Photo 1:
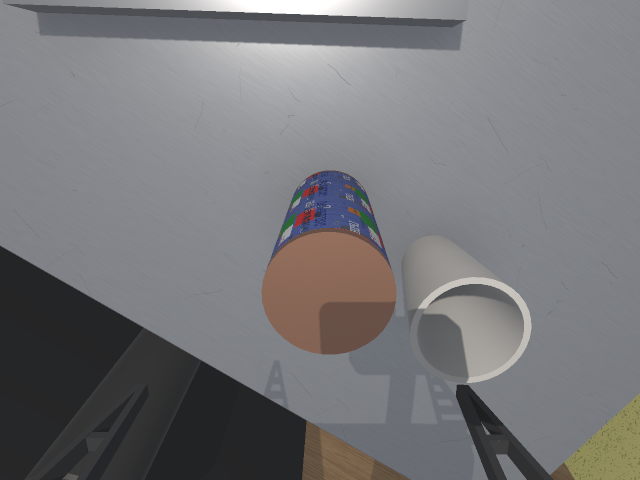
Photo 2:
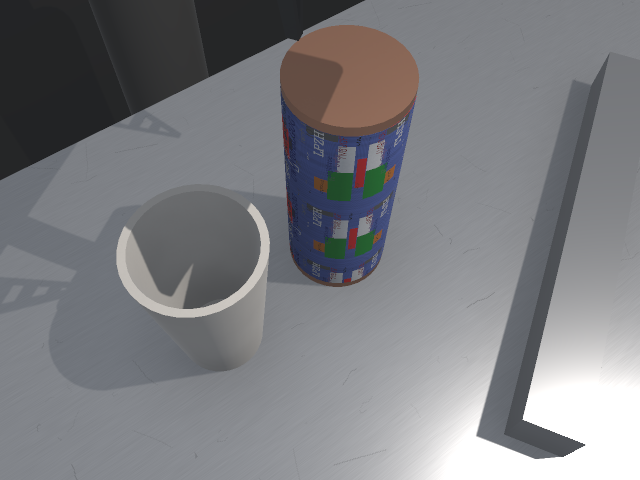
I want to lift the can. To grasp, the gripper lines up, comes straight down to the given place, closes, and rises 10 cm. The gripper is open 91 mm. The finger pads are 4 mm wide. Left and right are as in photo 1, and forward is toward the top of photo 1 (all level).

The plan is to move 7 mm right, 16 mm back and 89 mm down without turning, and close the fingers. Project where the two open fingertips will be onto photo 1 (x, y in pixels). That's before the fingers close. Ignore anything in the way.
[234, 303] and [419, 303]

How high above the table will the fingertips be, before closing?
94 mm

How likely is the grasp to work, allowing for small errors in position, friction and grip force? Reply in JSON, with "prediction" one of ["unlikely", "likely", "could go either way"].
{"prediction": "unlikely"}

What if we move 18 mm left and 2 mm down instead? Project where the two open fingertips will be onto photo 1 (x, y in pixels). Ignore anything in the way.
[93, 384] and [395, 385]

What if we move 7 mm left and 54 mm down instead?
[182, 306] and [405, 305]

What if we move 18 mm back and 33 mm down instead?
[187, 374] and [428, 374]

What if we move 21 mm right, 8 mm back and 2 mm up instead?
[218, 417] and [526, 418]

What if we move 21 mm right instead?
[217, 390] and [527, 391]

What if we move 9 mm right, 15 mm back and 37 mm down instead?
[212, 362] and [450, 363]
